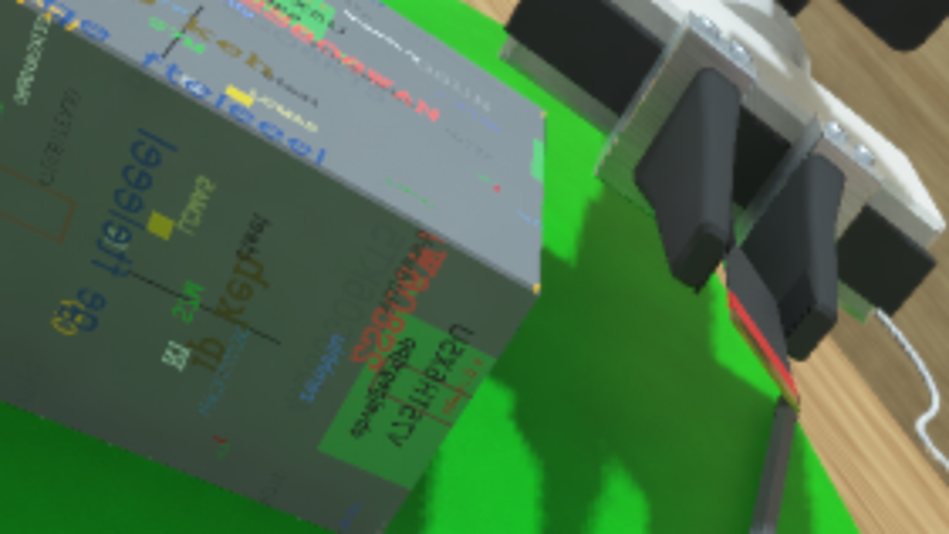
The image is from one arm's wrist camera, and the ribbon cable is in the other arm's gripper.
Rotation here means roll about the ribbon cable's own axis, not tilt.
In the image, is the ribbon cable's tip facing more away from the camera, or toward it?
toward
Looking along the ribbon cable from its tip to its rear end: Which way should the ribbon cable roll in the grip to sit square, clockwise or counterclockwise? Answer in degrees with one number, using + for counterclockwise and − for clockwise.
20
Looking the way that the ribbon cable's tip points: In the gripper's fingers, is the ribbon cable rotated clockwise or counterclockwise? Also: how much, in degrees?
20° counterclockwise
